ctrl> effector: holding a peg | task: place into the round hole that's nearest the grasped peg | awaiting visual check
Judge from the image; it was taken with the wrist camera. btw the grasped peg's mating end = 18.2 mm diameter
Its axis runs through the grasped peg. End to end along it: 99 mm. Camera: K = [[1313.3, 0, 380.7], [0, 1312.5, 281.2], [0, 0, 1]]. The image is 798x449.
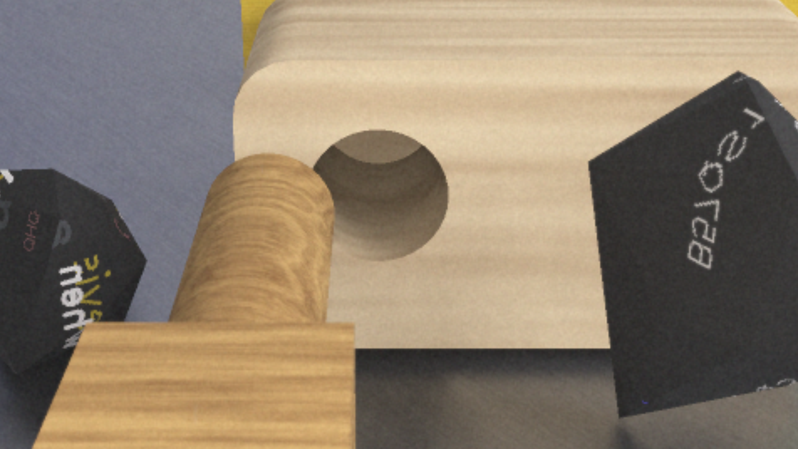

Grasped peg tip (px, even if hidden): (270, 210)
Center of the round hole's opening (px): (377, 197)
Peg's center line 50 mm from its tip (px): (235, 393)
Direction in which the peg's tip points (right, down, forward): [0.00, -0.44, 0.90]
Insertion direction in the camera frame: [0.00, -0.44, 0.90]
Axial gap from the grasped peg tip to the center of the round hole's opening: 5 mm
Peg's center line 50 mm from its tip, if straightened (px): (235, 393)
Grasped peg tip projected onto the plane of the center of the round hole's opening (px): (273, 196)
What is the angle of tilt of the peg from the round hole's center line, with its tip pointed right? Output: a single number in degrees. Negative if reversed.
0.0
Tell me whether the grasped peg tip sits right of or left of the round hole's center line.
Left
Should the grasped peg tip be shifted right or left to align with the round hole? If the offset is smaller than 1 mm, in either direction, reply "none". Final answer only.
Right
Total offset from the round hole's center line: 15 mm
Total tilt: 0.0°
